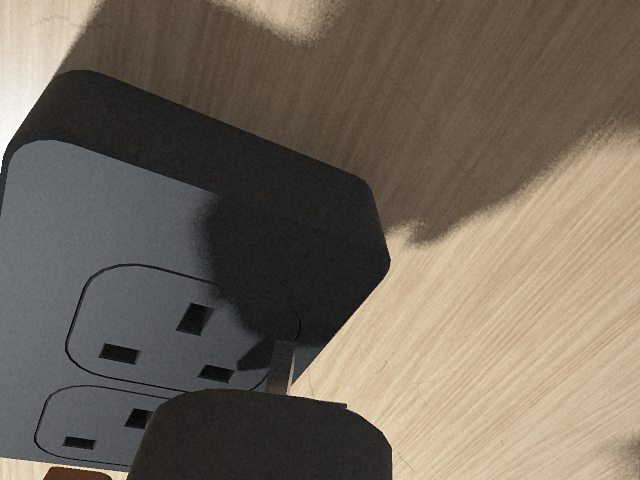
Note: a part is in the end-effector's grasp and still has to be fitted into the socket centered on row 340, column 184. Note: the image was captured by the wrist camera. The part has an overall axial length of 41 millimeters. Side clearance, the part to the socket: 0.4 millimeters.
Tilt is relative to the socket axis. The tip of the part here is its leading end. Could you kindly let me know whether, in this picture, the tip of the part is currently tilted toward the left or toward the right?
The tip is tilted toward the right.
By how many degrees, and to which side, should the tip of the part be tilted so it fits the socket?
11.1° to the left
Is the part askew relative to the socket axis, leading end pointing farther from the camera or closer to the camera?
farther
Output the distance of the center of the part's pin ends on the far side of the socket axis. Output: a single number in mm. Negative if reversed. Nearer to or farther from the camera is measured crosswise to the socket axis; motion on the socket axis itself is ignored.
+3.0
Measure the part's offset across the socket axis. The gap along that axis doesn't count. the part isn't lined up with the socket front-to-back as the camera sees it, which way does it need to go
forward, toward the camera
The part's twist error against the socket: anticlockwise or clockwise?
The twist error is anticlockwise.
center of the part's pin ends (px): (284, 373)
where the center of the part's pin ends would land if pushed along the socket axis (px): (283, 349)
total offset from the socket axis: 21.7 mm
